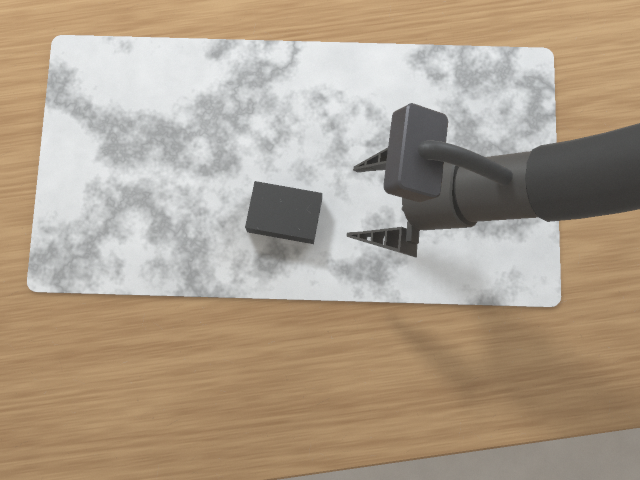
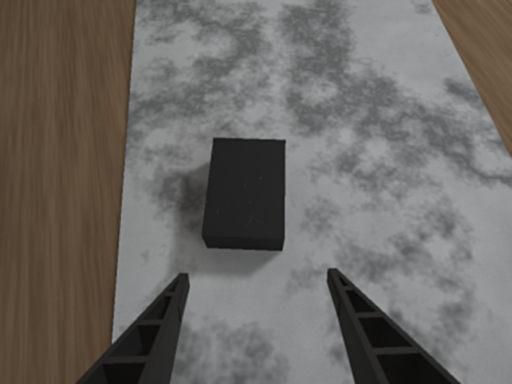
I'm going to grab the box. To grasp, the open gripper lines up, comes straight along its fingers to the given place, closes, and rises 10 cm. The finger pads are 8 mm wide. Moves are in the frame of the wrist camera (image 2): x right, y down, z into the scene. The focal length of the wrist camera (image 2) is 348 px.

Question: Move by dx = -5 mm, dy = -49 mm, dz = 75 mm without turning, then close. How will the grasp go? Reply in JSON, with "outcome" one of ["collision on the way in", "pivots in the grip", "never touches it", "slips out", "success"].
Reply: {"outcome": "success"}
